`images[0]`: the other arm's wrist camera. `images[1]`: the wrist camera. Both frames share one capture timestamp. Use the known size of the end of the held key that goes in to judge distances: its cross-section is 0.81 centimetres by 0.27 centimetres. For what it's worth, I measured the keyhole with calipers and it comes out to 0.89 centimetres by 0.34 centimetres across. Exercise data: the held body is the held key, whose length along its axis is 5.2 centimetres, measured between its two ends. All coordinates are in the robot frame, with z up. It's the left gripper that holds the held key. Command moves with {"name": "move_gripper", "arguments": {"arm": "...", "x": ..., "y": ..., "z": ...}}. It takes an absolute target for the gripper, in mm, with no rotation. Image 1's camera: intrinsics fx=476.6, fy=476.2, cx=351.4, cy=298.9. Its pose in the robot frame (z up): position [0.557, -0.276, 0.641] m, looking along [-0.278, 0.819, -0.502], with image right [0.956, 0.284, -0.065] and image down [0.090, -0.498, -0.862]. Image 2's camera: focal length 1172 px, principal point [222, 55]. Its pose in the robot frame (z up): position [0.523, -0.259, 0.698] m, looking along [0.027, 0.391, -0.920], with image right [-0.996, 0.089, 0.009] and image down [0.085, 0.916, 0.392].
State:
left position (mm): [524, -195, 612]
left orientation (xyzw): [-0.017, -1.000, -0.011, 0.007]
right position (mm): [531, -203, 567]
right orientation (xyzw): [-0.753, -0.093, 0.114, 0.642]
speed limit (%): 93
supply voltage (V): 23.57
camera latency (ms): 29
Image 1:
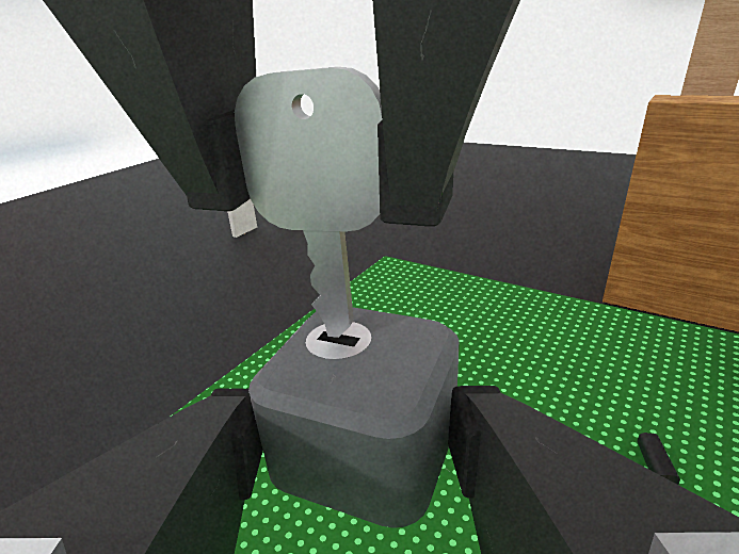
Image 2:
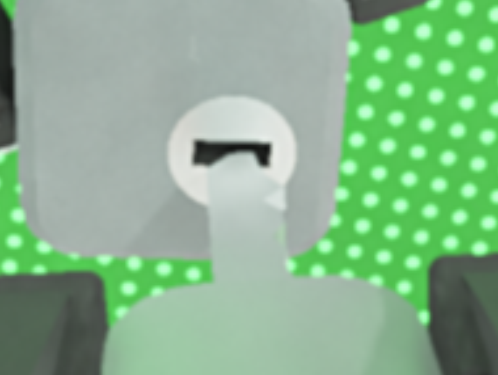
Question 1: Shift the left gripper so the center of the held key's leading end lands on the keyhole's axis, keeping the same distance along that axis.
{"name": "move_gripper", "arguments": {"arm": "left", "x": 525, "y": -196, "z": 612}}
